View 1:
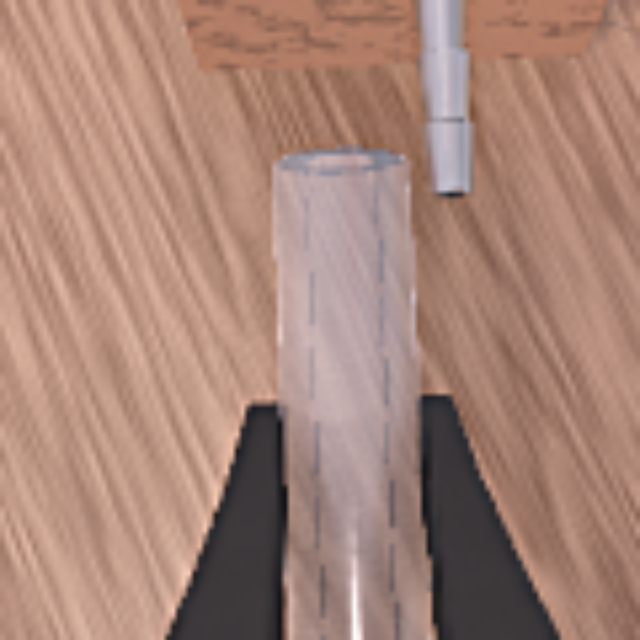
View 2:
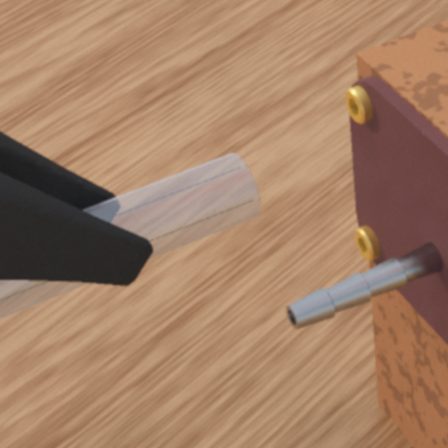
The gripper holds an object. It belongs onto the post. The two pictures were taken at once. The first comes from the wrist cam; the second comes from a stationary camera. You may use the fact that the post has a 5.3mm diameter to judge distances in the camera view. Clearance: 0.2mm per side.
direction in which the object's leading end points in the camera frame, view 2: [0.88, -0.34, 0.34]
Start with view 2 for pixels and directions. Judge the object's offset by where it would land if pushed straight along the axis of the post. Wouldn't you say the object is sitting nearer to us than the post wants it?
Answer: Yes
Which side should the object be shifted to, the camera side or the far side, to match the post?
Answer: The far side, 7.2 mm.
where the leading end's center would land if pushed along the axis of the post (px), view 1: (340, 148)
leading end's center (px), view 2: (245, 184)
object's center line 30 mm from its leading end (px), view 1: (355, 535)
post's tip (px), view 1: (451, 194)
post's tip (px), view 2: (292, 317)
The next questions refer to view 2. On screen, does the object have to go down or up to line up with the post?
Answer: Down
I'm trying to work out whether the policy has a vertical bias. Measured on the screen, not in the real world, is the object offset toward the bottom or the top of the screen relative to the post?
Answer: Top
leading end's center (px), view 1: (340, 161)
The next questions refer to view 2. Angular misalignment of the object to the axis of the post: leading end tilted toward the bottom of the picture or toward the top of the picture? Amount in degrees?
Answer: up, 0.1°
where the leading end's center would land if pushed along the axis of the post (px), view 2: (251, 182)
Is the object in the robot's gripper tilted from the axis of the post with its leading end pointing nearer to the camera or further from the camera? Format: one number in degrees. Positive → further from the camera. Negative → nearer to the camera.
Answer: -0.1
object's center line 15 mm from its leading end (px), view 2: (160, 217)
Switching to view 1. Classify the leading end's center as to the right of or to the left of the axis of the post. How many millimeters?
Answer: left, 9.3 mm
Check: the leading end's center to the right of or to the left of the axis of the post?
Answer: left
